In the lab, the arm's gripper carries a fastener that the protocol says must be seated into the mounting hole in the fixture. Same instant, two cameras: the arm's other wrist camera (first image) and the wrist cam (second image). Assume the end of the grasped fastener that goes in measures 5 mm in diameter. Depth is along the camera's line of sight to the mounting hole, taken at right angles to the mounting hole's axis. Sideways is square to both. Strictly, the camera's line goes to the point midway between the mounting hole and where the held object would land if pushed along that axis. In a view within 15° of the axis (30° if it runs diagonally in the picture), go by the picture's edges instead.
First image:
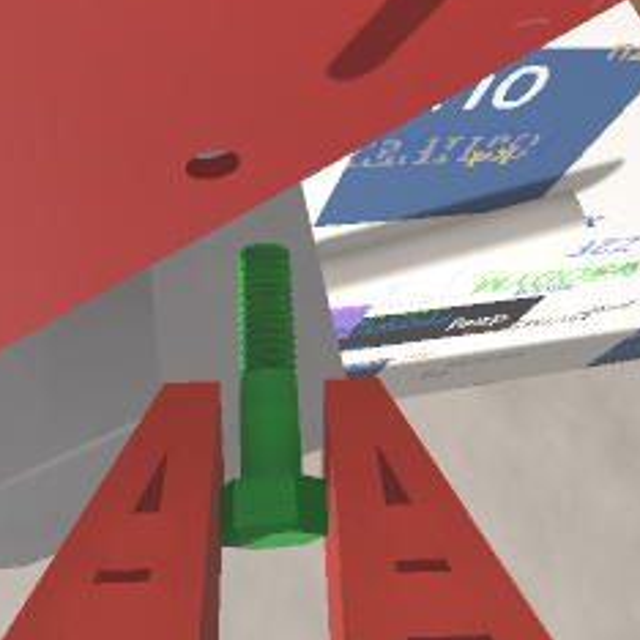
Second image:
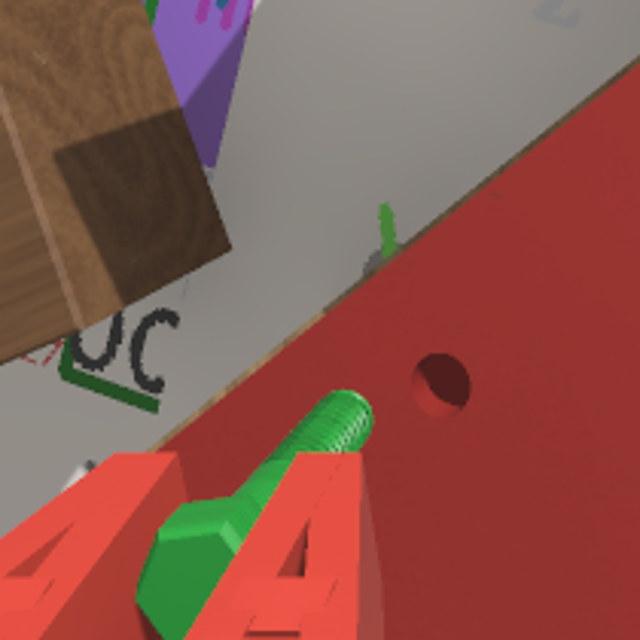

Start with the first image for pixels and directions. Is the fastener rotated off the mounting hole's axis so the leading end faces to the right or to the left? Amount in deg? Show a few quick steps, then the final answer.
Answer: Leading end at (263, 253)
20 mm back along its center line: (272, 508)
If it were straight, that would be at (309, 503)
The difference has a component of 36.6 px to the left
At about 13.26 px/mm, that's 36.6 / 13.26 = 2.8 mm
Its tail end leans asin(2.8 / 20) = 8° that way, so its leading end points to the right
Final answer: 8° right
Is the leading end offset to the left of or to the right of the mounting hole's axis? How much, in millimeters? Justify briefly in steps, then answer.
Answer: Leading end at (263, 253), mounting hole at (213, 165)
Gap along the axis ≈ 9.4 mm
Pushed straight in, it lands at (247, 165)
Its miss has a component of 34.0 px to the right
Scale that way ≈ 10.03 px/mm
Offset = 34.0 / 10.03 = 3.4 mm
Final answer: 3.4 mm right
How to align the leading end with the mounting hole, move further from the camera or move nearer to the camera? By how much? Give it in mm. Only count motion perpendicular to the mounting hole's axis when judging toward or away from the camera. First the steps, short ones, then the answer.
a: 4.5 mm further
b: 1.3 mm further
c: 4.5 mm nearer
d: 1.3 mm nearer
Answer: The first image: leading end at (263, 253), mounting hole at (213, 165)
The second image: leading end at (344, 419), mounting hole at (440, 385)
Let g be the gap along the axis, d the offset away from the first image's camera, and s the offset to the right in the first image
s ≈ 3.4 mm
In the first image it looks 8.8 mm out along the axis: 0.87 g + 0.49 d - 0.01 s = 8.8
In the second image it looks 6.8 mm out along the axis: 0.57 g - 0.53 d + 0.62 s = 6.8
Solving: g = 9.4 mm, d = 1.3 mm
Final answer: d
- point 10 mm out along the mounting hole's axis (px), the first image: (227, 261)
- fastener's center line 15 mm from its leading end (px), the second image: (251, 527)
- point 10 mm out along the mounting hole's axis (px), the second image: (379, 442)
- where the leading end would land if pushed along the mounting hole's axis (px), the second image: (404, 368)
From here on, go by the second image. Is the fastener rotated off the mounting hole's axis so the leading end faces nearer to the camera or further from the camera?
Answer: further
